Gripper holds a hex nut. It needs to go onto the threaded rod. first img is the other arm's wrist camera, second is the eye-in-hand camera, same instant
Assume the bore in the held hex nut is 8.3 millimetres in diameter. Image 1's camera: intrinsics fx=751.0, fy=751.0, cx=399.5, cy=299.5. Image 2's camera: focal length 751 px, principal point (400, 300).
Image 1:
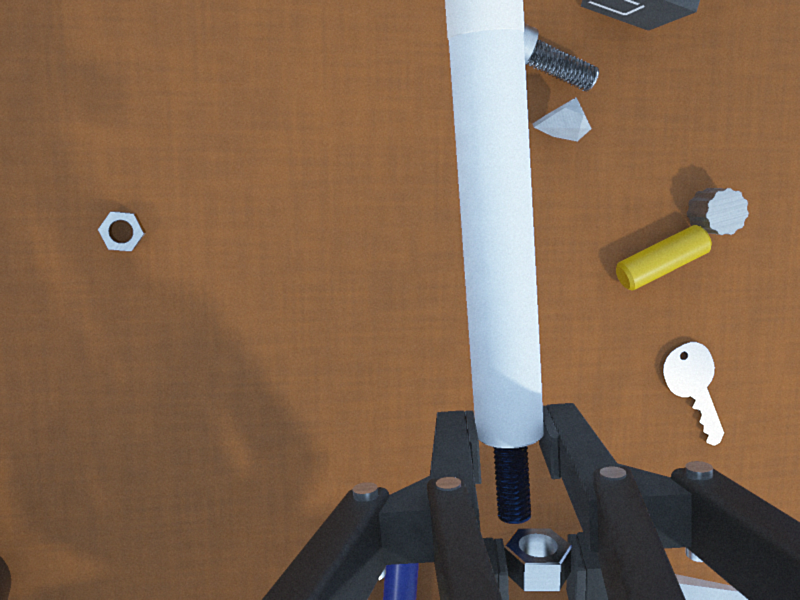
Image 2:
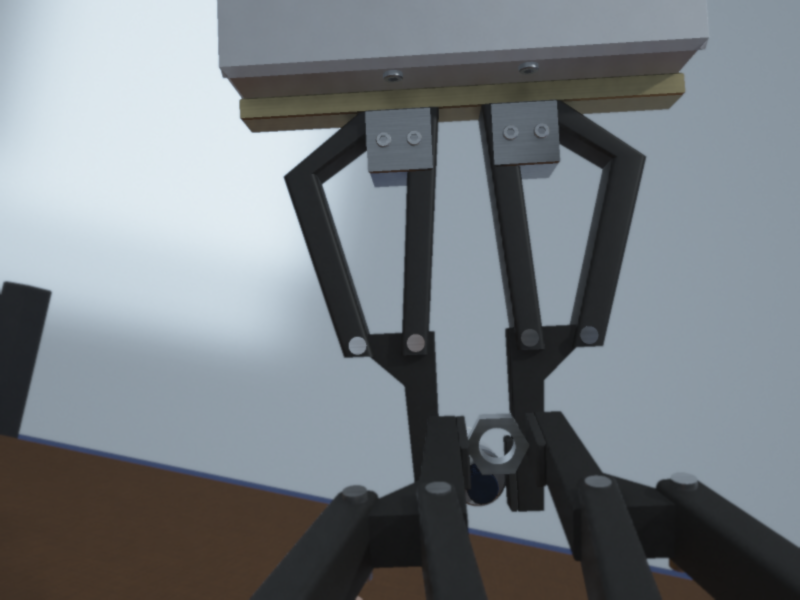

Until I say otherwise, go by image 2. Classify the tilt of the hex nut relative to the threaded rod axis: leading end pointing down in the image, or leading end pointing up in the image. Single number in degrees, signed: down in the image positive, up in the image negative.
-7

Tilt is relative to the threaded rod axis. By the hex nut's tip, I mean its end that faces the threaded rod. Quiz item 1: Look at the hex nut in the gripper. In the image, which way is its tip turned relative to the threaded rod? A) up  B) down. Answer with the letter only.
A

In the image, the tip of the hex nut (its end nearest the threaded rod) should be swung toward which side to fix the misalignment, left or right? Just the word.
left

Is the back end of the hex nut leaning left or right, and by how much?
Left, 3°

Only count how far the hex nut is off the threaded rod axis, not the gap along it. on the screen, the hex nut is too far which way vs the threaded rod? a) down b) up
b

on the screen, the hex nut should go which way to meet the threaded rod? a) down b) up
a

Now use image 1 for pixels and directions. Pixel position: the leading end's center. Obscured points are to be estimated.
(538, 545)

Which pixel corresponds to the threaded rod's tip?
(514, 516)

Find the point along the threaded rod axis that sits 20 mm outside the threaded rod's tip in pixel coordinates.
(519, 595)

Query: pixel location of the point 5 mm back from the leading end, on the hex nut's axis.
(537, 564)

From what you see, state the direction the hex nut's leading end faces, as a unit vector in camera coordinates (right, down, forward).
[-0.03, -0.95, -0.30]

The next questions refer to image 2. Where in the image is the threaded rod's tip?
(482, 488)

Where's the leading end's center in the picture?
(496, 440)

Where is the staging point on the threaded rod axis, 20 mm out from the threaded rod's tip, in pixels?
(489, 501)

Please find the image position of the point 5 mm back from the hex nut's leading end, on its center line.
(496, 444)

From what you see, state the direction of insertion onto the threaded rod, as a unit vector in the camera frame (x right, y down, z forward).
[0.04, 0.11, 0.99]

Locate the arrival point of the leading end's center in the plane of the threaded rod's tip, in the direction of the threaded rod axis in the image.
(495, 439)

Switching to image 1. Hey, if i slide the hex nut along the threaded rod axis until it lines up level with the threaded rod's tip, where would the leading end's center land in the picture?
(537, 539)
